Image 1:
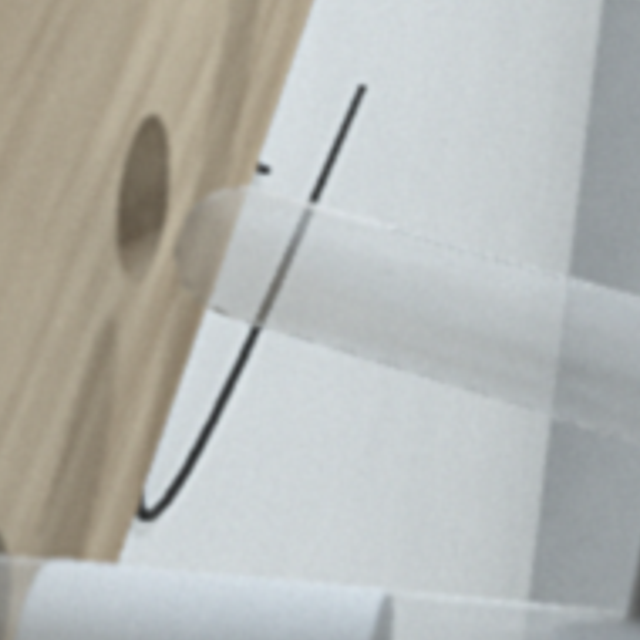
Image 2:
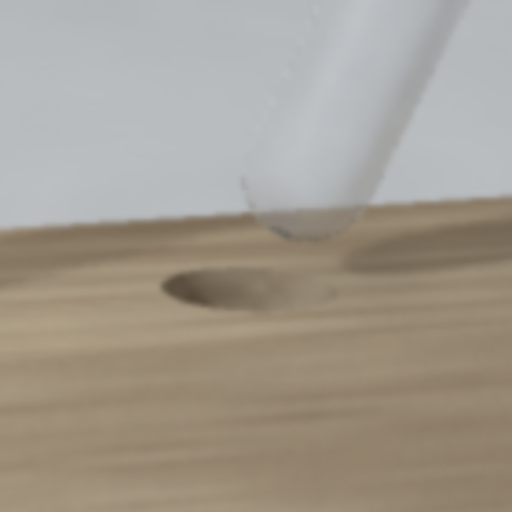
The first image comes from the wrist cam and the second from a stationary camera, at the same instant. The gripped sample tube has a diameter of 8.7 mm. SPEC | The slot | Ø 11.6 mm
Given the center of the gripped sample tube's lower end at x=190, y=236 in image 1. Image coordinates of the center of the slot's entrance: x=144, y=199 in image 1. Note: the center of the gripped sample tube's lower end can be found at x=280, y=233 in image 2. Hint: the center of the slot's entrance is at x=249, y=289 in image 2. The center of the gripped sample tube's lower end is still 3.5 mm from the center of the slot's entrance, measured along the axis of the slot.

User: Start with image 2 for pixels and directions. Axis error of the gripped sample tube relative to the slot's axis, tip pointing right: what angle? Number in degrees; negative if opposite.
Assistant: -22
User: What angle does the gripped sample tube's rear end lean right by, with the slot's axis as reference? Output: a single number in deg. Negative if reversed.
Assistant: 22
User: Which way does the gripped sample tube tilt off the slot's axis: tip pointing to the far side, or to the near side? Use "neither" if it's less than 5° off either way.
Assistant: neither
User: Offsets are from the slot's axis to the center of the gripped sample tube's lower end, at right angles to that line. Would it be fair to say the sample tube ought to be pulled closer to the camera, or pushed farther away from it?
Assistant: pulled
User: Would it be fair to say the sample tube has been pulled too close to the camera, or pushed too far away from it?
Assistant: pushed
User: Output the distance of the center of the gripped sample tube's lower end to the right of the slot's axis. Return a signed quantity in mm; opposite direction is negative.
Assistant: 1.8
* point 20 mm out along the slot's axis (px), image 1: x=448, y=232
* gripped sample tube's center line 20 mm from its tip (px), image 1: x=453, y=315
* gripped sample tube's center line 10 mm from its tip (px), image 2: x=347, y=96
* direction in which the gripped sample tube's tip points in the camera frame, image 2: [-0.38, 0.84, 0.40]
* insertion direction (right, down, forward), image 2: [0.00, 0.93, 0.37]
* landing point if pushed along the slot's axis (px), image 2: x=277, y=284
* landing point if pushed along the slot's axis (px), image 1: x=135, y=230
